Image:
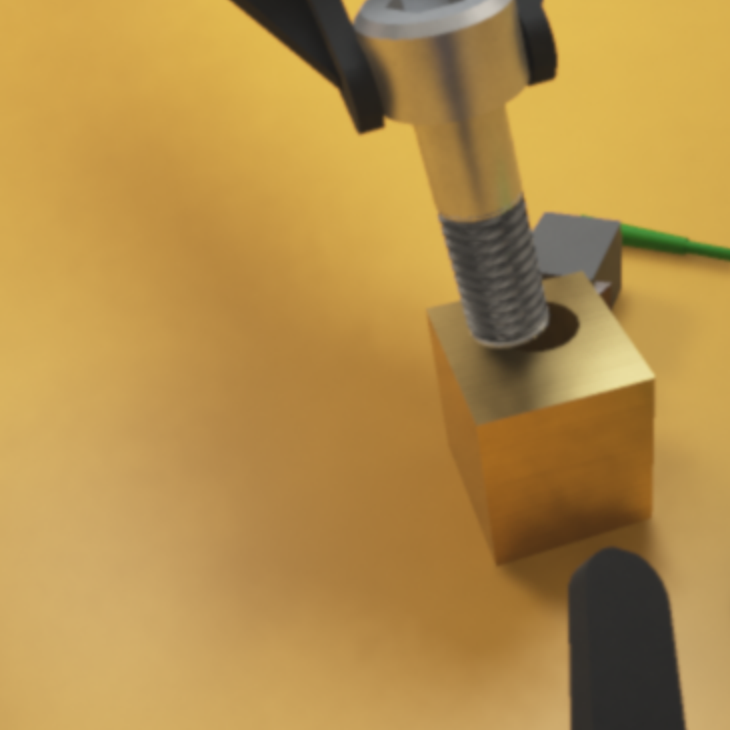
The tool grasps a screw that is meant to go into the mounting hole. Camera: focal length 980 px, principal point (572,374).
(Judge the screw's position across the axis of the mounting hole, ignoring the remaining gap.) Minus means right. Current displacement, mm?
5.4 mm

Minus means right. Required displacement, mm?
-5.4 mm

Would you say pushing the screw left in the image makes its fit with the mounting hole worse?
Yes

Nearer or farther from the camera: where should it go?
farther

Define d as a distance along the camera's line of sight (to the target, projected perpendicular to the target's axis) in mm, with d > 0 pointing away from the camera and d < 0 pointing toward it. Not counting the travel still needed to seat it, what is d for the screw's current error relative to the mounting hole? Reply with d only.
-2.1

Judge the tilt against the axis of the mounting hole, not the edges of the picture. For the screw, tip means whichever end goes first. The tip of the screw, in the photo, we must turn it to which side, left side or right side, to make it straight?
left

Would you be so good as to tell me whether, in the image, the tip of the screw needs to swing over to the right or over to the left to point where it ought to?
It needs to swing 6.3° over to the left.

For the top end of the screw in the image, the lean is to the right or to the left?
left
